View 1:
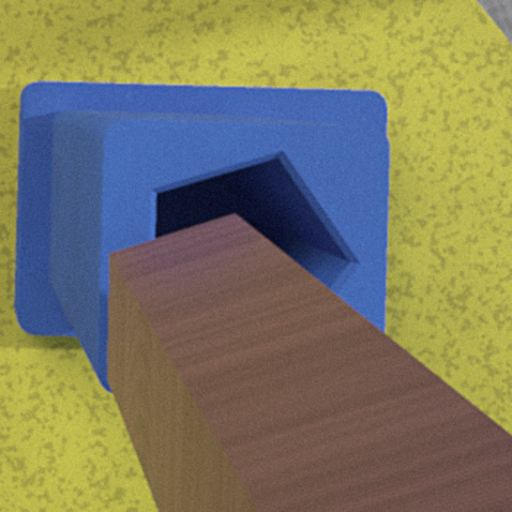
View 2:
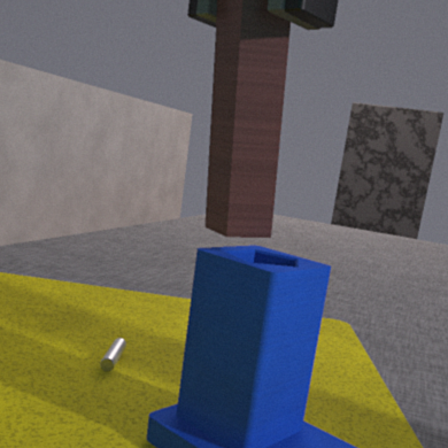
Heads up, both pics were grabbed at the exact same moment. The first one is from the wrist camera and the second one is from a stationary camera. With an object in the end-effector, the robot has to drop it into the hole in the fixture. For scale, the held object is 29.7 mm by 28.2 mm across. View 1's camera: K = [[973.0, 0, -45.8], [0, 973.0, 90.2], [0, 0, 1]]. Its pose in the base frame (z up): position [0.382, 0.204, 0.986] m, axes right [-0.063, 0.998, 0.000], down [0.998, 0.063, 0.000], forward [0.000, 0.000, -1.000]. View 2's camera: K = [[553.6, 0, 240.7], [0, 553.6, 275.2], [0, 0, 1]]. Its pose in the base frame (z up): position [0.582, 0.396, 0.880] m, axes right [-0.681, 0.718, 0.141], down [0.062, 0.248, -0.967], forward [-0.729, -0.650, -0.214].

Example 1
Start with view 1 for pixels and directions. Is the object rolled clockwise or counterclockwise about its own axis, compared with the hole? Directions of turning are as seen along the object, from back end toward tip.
counterclockwise

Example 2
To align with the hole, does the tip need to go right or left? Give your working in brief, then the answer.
Tip at [197, 316], hole at [243, 260]
Gap along the axis ≈ 9.8 mm
Pushed straight in, it lands at [181, 301]
Its miss has a component of 62.1 px left
Scale that way ≈ 6.62 px/mm
Offset = 62.1 / 6.62 = 9.4 mm
Answer: right

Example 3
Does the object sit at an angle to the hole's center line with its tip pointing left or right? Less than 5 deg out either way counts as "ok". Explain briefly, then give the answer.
Tip at [197, 316]
30 mm back along its center line: [264, 407]
If it were straight, that would be at [265, 380]
The difference has a component of 0.5 px left
At about 9.07 px/mm, that's 0.5 / 9.07 = 0.1 mm
Its back end leans asin(0.1 / 30) = 0° that way
Answer: ok

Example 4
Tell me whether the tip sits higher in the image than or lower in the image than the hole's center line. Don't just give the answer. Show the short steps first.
Tip at [197, 316], hole at [243, 260]
Gap along the axis ≈ 9.8 mm
Pushed straight in, it lands at [181, 301]
Its miss has a component of 41.4 px down in the image
Scale that way ≈ 6.62 px/mm
Offset = 41.4 / 6.62 = 6.3 mm
Answer: lower

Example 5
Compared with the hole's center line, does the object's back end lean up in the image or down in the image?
down

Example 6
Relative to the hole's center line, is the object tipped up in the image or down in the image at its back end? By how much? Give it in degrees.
down, 6 deg

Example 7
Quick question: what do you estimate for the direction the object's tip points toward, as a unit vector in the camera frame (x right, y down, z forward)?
[0.00, -0.10, 0.99]

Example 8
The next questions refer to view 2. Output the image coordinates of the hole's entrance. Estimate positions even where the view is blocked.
[264, 257]

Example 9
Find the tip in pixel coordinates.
[241, 230]

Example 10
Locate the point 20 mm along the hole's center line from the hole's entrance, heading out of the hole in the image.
[271, 210]

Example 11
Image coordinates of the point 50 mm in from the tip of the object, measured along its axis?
[251, 106]

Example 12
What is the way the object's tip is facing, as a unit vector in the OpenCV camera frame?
[-0.07, 0.95, 0.29]

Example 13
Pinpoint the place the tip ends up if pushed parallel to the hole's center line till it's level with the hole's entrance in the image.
[238, 253]
